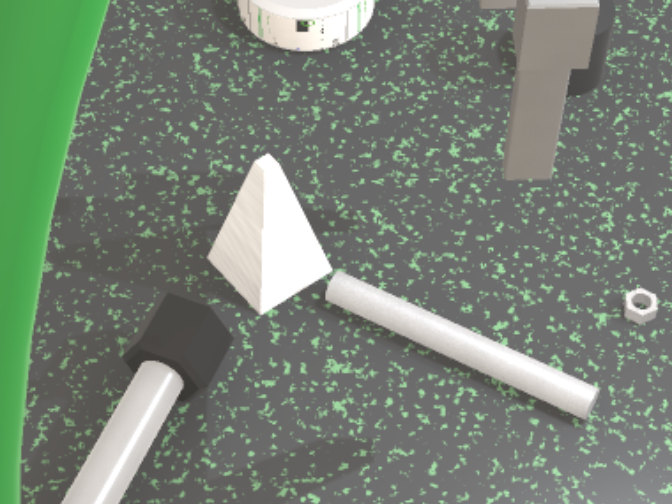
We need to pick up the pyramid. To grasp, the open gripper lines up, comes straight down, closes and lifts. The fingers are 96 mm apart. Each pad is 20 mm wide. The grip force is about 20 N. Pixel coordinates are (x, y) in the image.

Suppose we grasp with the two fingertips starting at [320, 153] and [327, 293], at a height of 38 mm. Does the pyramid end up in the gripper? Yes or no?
No
